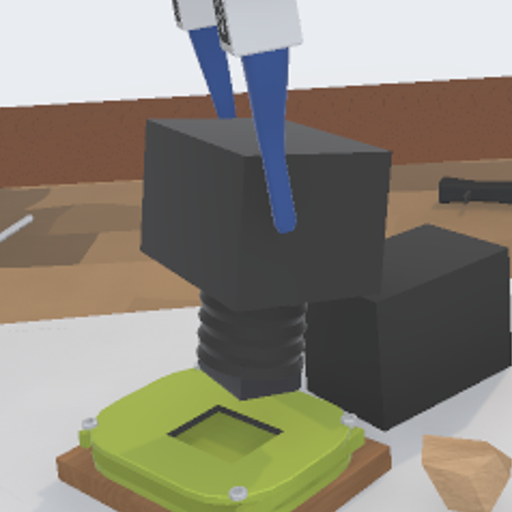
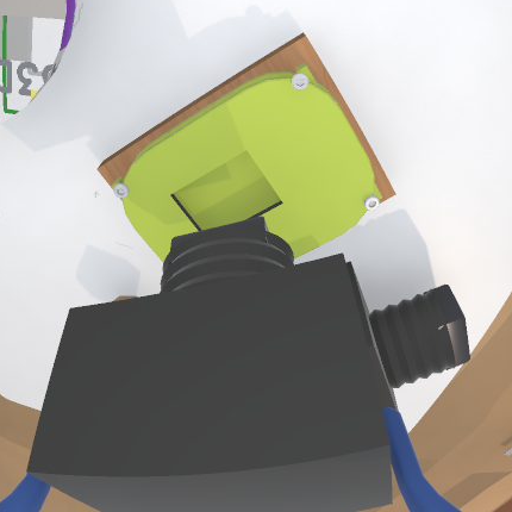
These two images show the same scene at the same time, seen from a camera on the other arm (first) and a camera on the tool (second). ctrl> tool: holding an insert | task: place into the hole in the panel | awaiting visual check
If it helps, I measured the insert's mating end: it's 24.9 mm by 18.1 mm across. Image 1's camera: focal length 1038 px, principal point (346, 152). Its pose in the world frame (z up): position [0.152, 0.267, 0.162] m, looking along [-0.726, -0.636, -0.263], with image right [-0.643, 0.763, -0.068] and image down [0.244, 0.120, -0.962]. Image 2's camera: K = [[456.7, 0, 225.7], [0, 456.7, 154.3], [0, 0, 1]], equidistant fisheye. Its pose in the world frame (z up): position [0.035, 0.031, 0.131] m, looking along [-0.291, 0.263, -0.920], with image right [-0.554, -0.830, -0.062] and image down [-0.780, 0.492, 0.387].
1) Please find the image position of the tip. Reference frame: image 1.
(248, 380)

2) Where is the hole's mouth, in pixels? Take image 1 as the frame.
(224, 432)

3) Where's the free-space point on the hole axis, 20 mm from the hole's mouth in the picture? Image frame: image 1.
(217, 366)

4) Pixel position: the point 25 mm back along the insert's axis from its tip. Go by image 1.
(253, 291)

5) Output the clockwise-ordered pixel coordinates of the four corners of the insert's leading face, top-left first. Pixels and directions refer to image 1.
(200, 369), (255, 361), (297, 390), (240, 401)

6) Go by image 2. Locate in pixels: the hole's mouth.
(226, 199)

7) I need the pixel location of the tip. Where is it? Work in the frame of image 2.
(227, 249)

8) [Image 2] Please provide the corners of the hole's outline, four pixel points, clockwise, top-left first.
(170, 195), (246, 150), (283, 203), (208, 243)

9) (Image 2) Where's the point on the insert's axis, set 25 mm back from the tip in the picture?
(227, 324)

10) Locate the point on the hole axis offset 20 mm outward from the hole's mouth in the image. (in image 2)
(221, 237)

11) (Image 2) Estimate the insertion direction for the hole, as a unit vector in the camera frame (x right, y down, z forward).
[0.06, -0.39, 0.92]

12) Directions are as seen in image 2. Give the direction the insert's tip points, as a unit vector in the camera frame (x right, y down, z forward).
[0.00, -0.54, 0.84]

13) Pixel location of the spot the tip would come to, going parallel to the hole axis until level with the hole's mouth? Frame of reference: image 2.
(230, 223)

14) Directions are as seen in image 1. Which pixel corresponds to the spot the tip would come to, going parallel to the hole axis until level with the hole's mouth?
(252, 424)

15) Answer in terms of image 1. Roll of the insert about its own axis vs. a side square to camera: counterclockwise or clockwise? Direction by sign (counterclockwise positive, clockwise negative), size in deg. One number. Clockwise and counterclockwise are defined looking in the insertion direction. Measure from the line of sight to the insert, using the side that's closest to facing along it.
30

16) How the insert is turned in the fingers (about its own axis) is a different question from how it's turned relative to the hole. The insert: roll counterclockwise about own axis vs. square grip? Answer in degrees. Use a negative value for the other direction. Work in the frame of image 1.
18

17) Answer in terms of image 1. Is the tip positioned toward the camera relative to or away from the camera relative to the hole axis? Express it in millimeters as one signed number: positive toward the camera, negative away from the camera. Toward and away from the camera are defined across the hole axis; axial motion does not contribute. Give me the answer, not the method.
-2.1

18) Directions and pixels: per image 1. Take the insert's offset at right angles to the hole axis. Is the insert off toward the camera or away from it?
away

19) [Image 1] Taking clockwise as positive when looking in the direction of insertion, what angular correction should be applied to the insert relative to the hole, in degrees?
-16°

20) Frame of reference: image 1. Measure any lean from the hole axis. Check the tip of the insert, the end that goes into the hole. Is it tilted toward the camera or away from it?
Toward the camera

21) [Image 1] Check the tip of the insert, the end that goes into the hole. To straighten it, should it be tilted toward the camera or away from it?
Away from it

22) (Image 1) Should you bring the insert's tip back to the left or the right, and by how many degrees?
The right, 9°

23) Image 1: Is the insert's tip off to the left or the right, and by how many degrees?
The left, 9°
